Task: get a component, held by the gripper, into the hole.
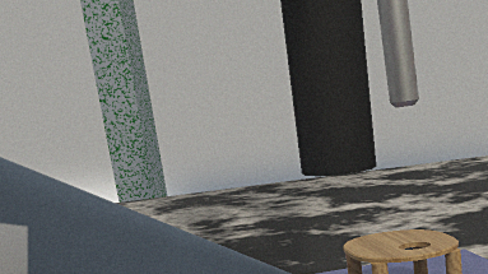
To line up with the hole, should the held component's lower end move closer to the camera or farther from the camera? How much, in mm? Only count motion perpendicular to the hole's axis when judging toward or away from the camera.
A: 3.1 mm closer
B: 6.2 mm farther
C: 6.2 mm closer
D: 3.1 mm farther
B

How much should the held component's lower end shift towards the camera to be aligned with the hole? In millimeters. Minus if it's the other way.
-6.2

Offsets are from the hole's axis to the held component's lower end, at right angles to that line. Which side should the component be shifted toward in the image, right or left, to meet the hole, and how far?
Left, 0.7 mm

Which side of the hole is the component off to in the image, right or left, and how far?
Right, 0.7 mm

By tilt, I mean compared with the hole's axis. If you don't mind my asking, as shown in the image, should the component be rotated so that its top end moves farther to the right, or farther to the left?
Its top end should move 2° farther to the right.

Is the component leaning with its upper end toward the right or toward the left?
Its upper end is leaning toward the left.
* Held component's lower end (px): (405, 106)
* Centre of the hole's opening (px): (414, 245)
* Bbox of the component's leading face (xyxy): [395, 105, 414, 107]
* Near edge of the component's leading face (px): (405, 106)
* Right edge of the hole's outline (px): (430, 244)
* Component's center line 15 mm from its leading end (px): (398, 52)
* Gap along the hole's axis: 43.0 mm
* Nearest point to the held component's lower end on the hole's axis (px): (402, 105)
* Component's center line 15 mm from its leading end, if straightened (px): (400, 52)
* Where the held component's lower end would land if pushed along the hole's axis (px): (417, 249)
